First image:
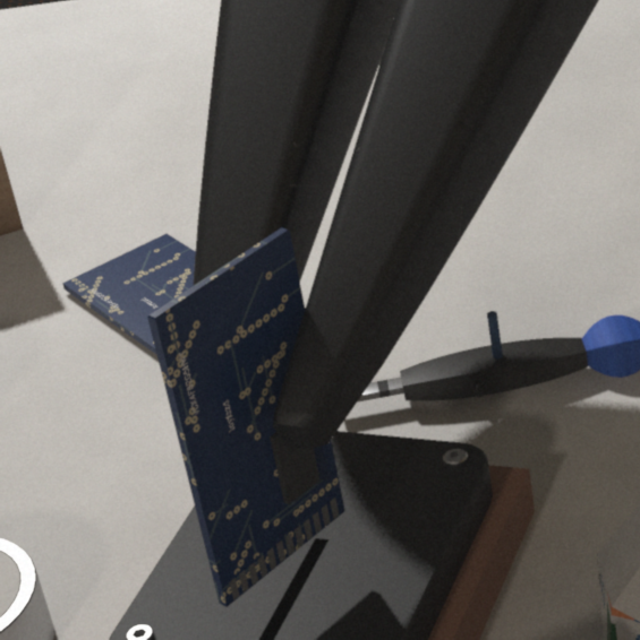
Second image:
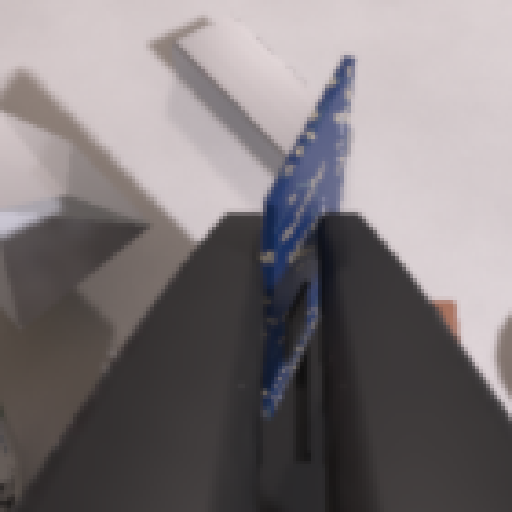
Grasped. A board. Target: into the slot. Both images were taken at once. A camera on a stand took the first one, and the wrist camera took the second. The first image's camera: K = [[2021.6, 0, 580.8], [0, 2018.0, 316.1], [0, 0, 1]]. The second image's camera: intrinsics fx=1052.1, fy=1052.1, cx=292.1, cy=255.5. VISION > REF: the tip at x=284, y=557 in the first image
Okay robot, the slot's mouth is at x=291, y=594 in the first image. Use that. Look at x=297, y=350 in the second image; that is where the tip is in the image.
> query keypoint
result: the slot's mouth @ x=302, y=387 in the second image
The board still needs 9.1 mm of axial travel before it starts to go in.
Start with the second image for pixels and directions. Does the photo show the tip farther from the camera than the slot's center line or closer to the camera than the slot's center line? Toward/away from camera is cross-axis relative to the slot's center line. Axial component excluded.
Farther
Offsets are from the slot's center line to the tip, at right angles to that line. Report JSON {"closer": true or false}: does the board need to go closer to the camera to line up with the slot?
{"closer": true}
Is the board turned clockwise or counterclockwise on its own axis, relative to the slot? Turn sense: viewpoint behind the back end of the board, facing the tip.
Clockwise
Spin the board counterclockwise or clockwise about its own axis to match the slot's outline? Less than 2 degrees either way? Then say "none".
Counterclockwise
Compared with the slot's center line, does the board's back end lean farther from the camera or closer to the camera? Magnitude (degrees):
0 degrees
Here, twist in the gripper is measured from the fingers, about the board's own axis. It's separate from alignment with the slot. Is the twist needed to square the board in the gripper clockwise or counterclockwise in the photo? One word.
counterclockwise
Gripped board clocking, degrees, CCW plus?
-22°
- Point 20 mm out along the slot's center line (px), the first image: x=269, y=494
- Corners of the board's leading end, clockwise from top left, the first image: x=219, y=604, x=337, y=508, x=345, y=512, x=226, y=608
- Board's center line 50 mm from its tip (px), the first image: x=223, y=285
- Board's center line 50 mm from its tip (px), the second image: x=311, y=137
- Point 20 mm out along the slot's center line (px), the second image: x=306, y=322
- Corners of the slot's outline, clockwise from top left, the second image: x=294, y=318, x=308, y=318, x=310, y=462, x=294, y=462
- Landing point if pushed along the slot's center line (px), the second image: x=295, y=378
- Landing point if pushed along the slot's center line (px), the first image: x=293, y=601
